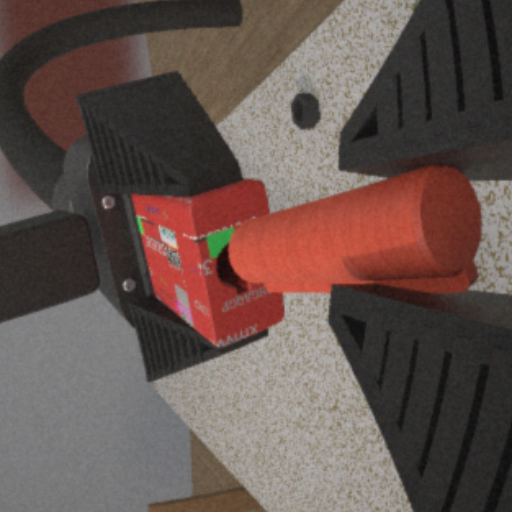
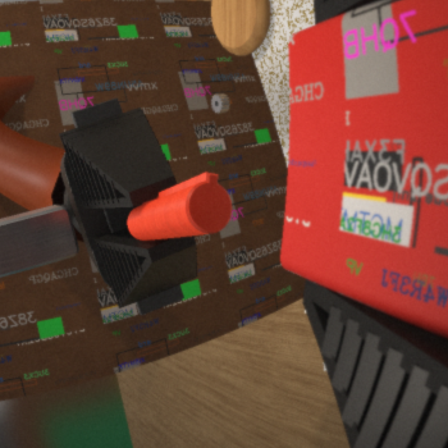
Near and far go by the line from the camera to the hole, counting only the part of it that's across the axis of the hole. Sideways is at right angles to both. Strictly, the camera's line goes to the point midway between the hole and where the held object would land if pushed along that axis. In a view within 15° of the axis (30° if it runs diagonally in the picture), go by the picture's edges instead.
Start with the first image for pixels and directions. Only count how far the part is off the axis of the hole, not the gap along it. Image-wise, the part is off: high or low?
High
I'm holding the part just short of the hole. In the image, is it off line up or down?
up
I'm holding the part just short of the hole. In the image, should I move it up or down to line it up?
down
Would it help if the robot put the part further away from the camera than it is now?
Yes
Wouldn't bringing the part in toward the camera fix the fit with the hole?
No
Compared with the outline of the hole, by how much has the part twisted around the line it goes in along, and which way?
Anticlockwise, 9°.
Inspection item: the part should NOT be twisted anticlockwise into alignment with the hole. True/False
True
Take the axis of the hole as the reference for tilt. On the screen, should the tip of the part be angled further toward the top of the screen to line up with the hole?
Yes
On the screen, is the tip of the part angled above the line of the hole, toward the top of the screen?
No
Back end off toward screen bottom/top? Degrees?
Toward screen top, 12°
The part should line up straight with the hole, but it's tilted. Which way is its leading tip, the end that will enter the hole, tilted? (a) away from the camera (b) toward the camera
a
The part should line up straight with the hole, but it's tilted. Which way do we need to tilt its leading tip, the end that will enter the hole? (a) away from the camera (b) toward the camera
b
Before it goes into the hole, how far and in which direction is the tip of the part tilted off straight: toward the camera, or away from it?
9° away from the camera
